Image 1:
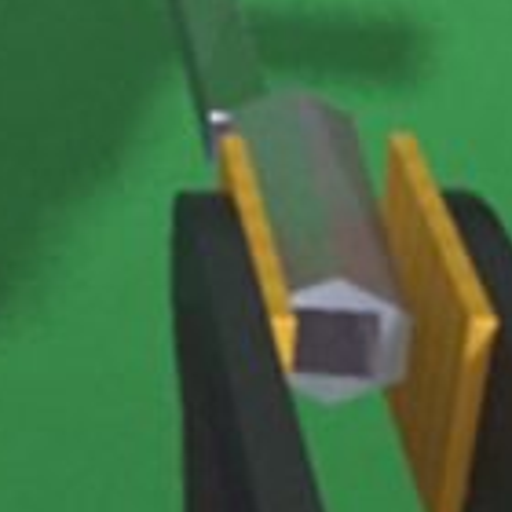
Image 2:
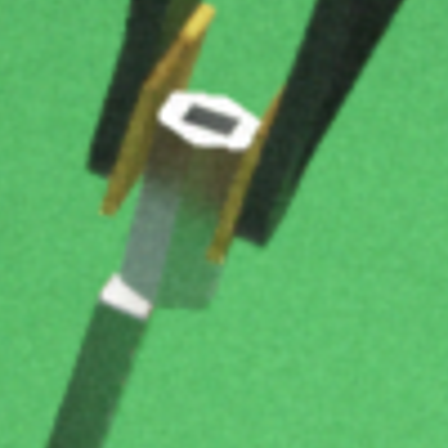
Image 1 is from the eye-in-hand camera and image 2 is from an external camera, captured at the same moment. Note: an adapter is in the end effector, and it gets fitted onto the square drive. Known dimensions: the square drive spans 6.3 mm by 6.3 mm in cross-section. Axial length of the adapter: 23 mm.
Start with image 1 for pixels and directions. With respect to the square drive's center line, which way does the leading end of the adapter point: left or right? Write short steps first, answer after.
Leading end at (288, 139)
20 mm back along its center line: (325, 312)
If it were straight, that would be at (348, 322)
The difference has a component of 19.2 px left
At about 12.94 px/mm, that's 19.2 / 12.94 = 1.5 mm
Its rear end leans asin(1.5 / 20) = 4° that way, so its leading end points right
So: right
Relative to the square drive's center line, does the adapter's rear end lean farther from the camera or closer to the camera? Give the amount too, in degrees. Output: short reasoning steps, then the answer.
Leading end at (288, 139)
20 mm back along its center line: (325, 312)
If it were straight, that would be at (348, 322)
The difference has a component of 12.7 px closer to the camera
At about 9.24 px/mm, that's 12.7 / 9.24 = 1.4 mm
Its rear end leans asin(1.4 / 20) = 4° that way, so its leading end points farther from the camera
So: closer, 4°
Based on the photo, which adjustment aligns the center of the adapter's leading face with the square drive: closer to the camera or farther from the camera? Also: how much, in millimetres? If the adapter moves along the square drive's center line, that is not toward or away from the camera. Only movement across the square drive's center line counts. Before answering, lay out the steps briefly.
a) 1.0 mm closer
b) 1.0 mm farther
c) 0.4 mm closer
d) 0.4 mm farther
Image 1: leading end at (288, 139), square drive at (242, 142)
Image 2: leading end at (168, 286), square drive at (130, 294)
Let g be the gap along the axis, d the offset away from image 1's camera, and s the offset to the right in image 1
s ≈ 4.1 mm
In image 1 it looks 0.5 mm out along the axis: 0.69 g + 0.72 d - 0.02 s = 0.5
In image 2 it looks 2.5 mm out along the axis: 0.84 g - 0.53 d + 0.08 s = 2.5
Solving: g = 1.9 mm, d = -1.0 mm
So: b
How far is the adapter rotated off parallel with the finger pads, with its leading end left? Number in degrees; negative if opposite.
-5
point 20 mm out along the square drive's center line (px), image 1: (293, 321)
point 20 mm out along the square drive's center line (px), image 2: (178, 158)
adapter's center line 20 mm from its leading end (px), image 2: (205, 141)
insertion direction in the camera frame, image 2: [-0.32, 0.77, 0.55]
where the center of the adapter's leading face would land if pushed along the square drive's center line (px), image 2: (163, 298)
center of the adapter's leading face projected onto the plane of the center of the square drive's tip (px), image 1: (283, 124)
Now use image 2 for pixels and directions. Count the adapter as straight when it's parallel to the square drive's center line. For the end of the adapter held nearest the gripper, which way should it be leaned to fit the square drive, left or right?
right
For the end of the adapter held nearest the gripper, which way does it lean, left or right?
left
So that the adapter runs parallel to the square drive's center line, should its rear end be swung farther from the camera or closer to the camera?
closer
